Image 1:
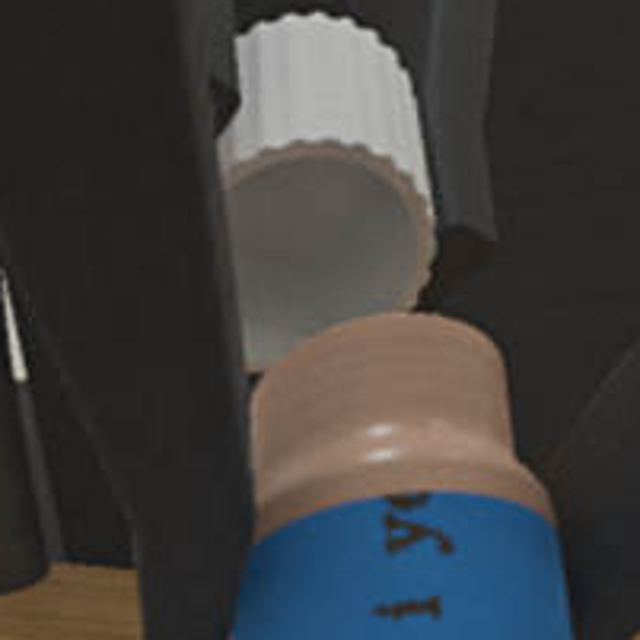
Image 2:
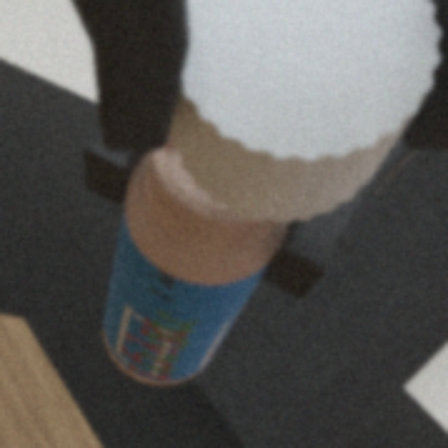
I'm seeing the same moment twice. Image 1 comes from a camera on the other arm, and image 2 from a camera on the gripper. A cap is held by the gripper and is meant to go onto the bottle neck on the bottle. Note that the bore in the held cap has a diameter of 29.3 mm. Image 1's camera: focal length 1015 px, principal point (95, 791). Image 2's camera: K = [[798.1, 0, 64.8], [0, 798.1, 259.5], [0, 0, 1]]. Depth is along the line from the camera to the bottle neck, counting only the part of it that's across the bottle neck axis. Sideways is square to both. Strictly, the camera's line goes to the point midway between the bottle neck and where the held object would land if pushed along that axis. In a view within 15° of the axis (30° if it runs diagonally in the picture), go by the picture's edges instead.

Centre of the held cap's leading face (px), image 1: (298, 270)
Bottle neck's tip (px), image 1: (372, 396)
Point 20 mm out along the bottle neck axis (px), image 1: (361, 255)
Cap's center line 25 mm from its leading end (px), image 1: (290, 151)
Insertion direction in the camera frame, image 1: [0.00, 0.97, -0.26]
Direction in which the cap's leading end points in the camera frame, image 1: [-0.05, 0.89, -0.45]
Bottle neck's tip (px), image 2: (226, 154)
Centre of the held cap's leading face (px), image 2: (277, 122)
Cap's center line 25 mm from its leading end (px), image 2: (302, 41)
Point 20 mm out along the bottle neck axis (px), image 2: (250, 91)
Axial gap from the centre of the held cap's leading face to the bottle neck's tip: 22.8 mm
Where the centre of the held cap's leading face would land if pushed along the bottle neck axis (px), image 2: (245, 191)
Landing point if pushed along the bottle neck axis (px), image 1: (308, 424)

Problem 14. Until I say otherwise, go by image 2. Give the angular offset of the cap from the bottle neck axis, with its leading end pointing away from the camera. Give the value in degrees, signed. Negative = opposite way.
+11.2

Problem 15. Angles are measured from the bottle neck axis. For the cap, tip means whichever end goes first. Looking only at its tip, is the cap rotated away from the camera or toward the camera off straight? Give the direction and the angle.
Away from the camera, 11.2°

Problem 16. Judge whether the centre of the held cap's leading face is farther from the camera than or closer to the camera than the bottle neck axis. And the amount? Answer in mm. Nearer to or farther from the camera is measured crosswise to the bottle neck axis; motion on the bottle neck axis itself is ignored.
Closer, 6.1 mm

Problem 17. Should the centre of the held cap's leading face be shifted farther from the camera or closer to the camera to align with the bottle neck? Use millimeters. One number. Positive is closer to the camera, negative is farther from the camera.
-6.1
